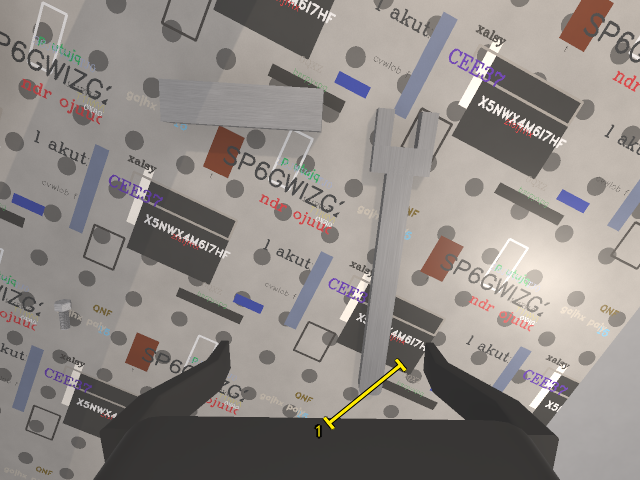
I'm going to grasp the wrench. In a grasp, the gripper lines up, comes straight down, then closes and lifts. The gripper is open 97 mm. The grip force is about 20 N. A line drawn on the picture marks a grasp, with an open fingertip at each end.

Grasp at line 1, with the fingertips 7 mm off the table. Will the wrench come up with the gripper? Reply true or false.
false
